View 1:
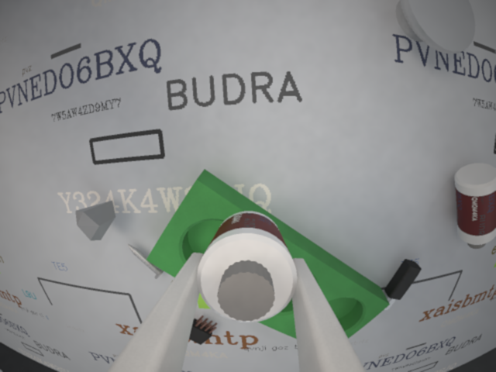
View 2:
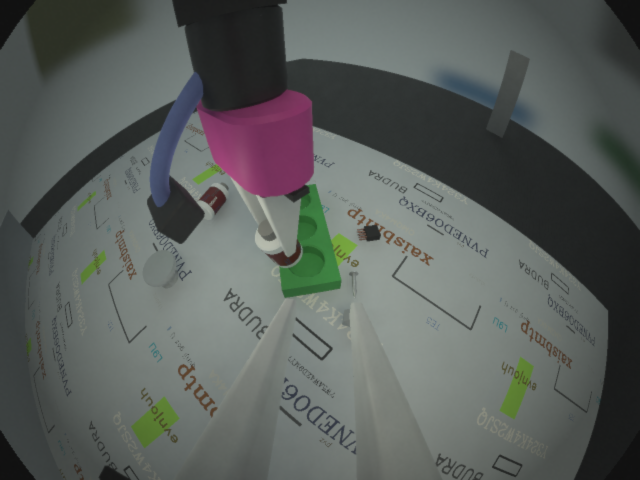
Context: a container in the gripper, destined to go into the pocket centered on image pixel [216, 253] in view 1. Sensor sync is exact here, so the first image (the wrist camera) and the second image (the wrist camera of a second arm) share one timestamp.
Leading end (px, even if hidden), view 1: (248, 243)
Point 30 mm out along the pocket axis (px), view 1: (208, 282)
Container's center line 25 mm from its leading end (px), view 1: (247, 256)
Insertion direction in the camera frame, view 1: [0.05, -0.33, 0.94]
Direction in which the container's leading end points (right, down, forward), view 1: [0.03, -0.07, 1.00]
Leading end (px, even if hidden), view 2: (287, 253)
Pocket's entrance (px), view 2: (306, 260)
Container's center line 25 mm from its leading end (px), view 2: (281, 245)
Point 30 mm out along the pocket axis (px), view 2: (304, 246)
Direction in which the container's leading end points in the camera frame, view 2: [0.20, 0.44, 0.87]
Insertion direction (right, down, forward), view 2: [0.02, 0.60, 0.80]
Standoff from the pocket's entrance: 6 mm
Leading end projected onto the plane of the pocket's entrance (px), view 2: (288, 256)
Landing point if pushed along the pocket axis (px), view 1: (248, 238)
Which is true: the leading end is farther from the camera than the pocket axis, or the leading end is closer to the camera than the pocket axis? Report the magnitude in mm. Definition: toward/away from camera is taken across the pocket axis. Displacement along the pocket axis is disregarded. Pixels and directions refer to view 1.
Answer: 15 mm closer
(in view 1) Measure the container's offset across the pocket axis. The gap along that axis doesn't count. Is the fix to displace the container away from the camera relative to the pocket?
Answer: Yes
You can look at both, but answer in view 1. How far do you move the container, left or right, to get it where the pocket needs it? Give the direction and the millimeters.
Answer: 19 mm left
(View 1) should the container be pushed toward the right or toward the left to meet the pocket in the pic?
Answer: toward the left
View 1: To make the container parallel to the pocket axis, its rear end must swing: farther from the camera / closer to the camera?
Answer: Farther
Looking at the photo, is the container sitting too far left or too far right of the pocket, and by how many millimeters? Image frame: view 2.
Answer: Too far left, 22 mm
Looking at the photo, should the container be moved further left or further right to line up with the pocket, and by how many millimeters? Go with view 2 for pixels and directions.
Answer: Further right, 22 mm
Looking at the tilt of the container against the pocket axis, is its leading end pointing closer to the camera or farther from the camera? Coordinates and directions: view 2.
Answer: Farther
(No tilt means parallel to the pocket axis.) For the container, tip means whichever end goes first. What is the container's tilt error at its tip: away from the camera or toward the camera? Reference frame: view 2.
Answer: The tip is off by 8° away from the camera.
